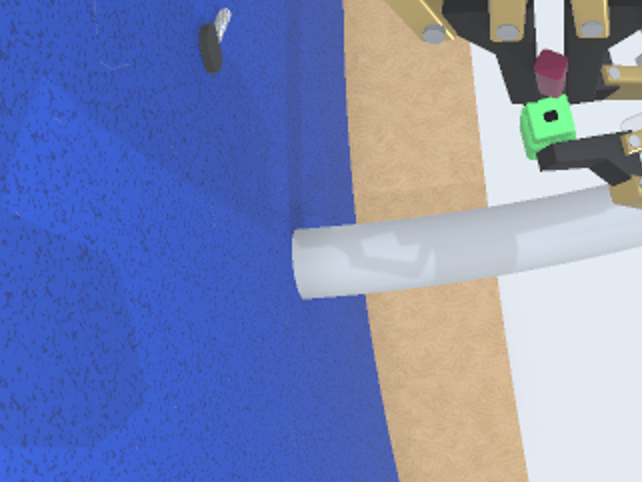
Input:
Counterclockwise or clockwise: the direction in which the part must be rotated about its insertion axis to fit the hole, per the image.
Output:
counterclockwise
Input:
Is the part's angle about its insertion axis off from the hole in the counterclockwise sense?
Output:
No.
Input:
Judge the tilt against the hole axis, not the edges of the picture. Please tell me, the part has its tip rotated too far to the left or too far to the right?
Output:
Too far to the right.
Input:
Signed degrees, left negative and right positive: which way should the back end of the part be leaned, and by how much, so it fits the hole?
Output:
+5°
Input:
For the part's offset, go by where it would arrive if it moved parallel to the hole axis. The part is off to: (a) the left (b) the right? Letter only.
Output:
a
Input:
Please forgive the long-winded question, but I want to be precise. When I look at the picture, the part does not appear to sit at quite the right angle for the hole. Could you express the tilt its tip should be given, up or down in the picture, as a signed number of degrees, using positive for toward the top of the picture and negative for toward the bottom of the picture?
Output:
-6°
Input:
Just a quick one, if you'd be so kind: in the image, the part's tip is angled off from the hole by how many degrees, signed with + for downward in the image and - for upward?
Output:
-6°
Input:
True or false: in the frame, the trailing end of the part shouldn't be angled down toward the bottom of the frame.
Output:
True
